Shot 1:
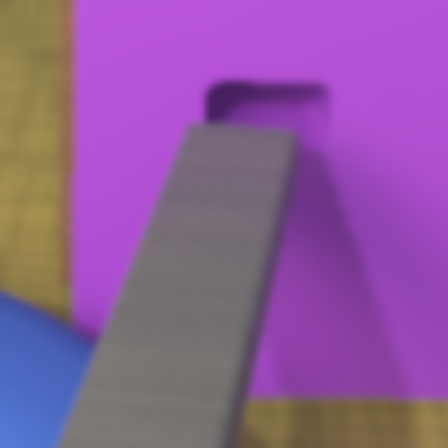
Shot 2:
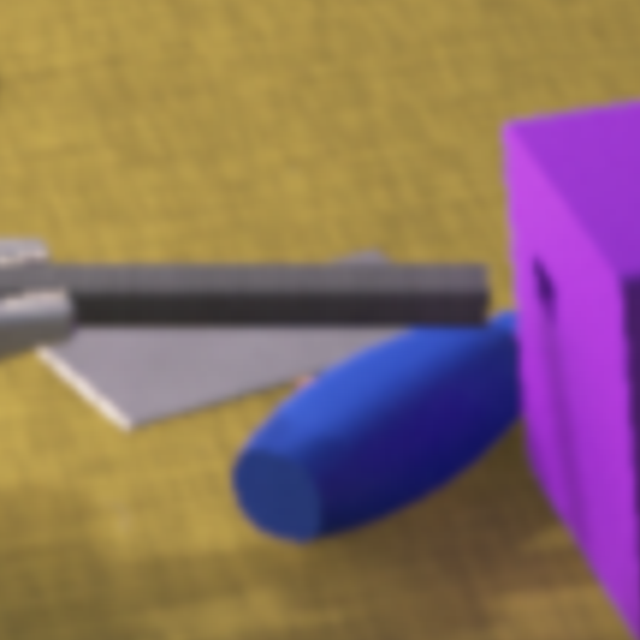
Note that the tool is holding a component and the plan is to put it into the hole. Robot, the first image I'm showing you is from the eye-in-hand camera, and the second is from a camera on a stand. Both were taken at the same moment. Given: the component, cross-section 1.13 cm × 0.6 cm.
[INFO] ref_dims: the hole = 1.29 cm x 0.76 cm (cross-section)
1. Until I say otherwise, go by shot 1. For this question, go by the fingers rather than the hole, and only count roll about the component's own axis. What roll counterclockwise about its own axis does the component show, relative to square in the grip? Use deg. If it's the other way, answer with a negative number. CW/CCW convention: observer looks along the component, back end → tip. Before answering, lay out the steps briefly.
Across its tip, its midline runs from [183, 149] to [298, 159]
Square in the fingers, that would run from [183, 150] to [298, 158]
So it's rolled about 1° clockwise
Final answer: -1
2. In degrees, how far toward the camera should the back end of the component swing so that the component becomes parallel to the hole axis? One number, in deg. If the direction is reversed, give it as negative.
-8
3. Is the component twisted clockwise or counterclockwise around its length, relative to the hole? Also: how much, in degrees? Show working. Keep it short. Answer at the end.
Across its tip, its midline runs from [183, 149] to [298, 159]
Matched to the hole, that would run from [183, 149] to [298, 160]
So it's rolled about 1° counterclockwise
Final answer: 1° counterclockwise
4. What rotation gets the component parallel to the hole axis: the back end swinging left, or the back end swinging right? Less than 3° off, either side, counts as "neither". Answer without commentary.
Right
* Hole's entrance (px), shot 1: [267, 114]
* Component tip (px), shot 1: [240, 154]
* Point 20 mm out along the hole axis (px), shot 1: [285, 214]
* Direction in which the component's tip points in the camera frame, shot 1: [0.19, -0.37, 0.91]
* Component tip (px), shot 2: [488, 295]
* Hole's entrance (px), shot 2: [545, 291]
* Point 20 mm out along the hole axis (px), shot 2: [410, 314]
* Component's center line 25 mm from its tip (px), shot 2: [313, 295]
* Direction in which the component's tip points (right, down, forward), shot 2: [0.99, 0.01, 0.10]
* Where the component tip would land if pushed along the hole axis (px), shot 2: [540, 286]
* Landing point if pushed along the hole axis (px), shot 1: [235, 118]
